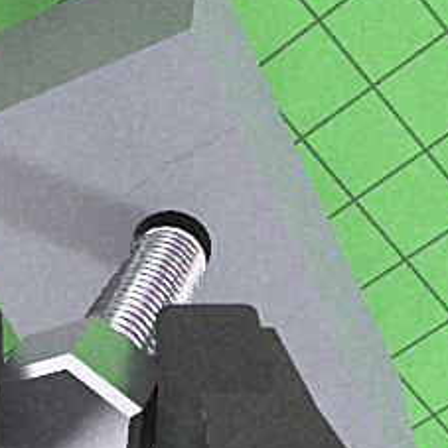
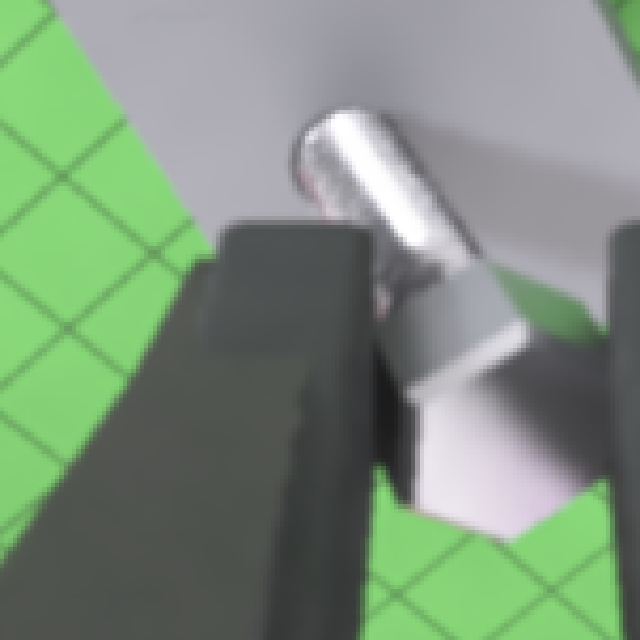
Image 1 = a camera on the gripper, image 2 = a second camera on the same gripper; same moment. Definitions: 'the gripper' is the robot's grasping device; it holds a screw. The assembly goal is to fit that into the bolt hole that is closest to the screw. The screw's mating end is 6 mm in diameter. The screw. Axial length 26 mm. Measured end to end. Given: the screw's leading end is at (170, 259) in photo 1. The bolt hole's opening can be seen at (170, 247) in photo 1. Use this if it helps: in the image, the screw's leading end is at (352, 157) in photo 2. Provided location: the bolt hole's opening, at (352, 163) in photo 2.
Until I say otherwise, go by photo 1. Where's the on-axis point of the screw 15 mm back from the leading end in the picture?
(114, 349)

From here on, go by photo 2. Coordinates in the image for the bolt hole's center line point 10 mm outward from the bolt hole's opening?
(362, 259)

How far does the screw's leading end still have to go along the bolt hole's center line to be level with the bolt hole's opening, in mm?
1 mm

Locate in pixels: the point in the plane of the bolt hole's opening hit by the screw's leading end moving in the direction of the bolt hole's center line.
(351, 151)

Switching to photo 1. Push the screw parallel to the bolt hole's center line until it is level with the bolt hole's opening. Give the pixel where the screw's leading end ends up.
(170, 255)

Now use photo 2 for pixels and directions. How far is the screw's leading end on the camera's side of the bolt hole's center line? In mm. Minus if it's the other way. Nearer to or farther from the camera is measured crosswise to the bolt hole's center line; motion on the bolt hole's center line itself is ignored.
1

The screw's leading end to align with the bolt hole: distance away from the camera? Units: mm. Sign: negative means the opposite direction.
1

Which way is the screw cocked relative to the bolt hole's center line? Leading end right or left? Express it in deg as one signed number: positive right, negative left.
-12
